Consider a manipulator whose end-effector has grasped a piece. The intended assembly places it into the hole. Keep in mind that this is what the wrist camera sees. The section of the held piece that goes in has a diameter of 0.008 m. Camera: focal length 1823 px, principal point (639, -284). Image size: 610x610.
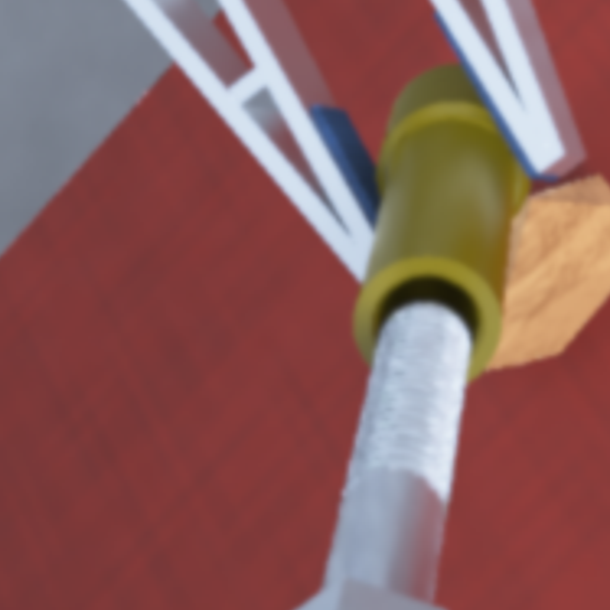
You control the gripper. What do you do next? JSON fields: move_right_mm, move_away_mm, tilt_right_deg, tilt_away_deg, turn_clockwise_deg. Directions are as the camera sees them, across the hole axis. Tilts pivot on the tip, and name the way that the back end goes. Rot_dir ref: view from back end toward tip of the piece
{"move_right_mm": 0.0, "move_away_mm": -0.1, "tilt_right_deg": 0, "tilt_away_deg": 0, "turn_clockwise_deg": 0}
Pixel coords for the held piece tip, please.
(425, 342)
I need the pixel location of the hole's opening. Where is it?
(427, 325)
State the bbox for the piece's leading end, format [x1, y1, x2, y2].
[381, 302, 468, 382]
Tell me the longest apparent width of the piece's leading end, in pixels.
87 px
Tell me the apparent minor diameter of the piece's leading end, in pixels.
79 px
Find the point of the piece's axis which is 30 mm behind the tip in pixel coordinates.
(383, 564)
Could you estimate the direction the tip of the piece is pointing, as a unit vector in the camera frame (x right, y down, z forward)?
[-0.02, -0.19, 0.98]
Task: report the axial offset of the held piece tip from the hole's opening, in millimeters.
2.7 mm
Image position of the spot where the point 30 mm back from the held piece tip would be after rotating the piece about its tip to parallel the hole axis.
(386, 564)
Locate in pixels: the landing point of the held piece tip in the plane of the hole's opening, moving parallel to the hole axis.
(427, 326)
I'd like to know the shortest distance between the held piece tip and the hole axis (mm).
0.1 mm
